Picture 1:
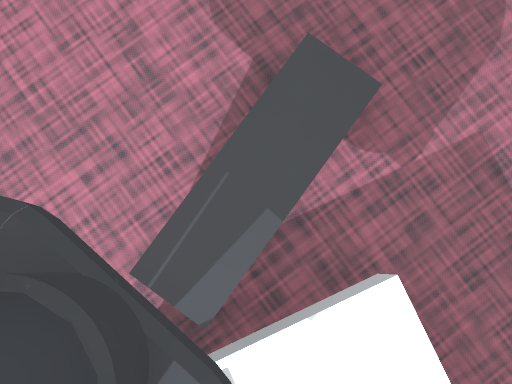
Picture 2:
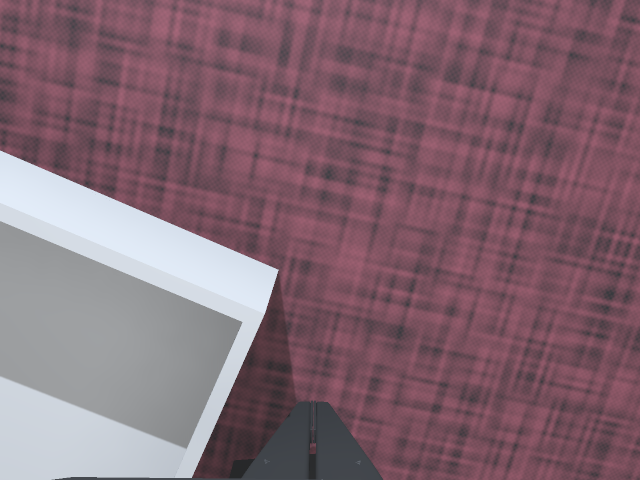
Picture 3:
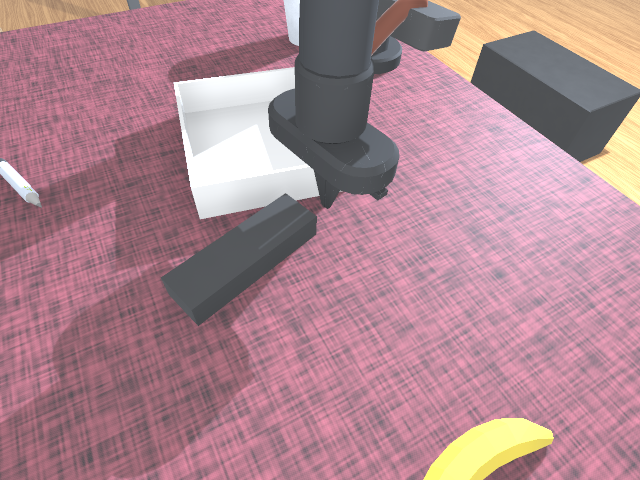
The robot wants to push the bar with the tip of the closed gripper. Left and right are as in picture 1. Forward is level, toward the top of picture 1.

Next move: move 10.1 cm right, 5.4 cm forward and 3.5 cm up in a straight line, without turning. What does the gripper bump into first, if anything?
The bar
